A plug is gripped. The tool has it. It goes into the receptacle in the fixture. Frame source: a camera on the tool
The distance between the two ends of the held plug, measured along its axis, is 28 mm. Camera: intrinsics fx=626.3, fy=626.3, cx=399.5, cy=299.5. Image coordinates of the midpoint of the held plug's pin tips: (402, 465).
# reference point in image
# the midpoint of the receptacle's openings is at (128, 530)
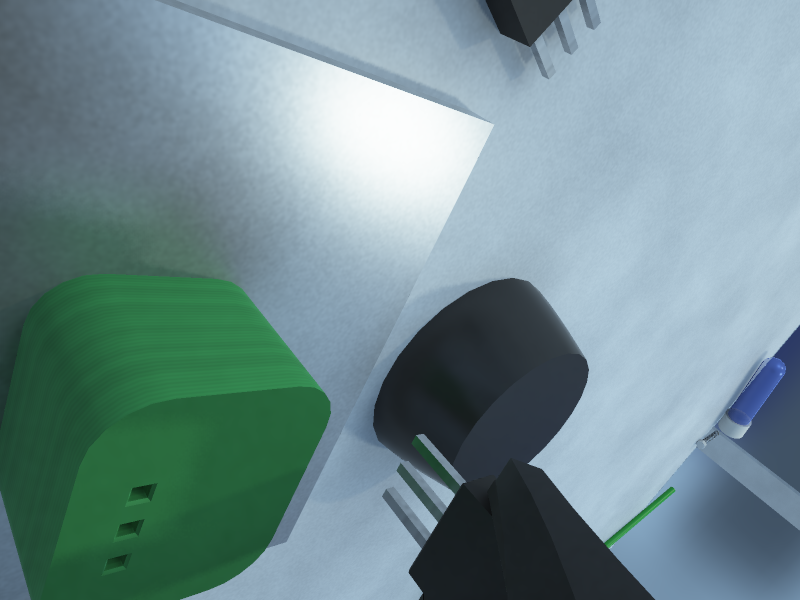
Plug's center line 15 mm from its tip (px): (472, 551)
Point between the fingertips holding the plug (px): (471, 539)
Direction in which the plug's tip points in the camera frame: [-0.58, -0.56, 0.59]
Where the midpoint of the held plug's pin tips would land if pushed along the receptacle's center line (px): (394, 456)
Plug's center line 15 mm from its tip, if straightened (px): (472, 551)
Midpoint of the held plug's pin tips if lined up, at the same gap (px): (134, 544)

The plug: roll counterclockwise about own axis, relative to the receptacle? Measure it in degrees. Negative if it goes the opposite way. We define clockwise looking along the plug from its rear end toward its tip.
0

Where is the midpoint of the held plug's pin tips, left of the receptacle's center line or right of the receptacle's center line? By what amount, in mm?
29.6 mm right

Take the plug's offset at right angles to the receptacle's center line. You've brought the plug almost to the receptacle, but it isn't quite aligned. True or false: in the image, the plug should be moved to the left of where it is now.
True

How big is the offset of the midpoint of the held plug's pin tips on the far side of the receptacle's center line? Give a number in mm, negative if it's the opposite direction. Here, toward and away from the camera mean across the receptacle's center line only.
21.8

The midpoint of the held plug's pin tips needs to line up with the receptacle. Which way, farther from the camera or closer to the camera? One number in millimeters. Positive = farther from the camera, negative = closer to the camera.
-21.8
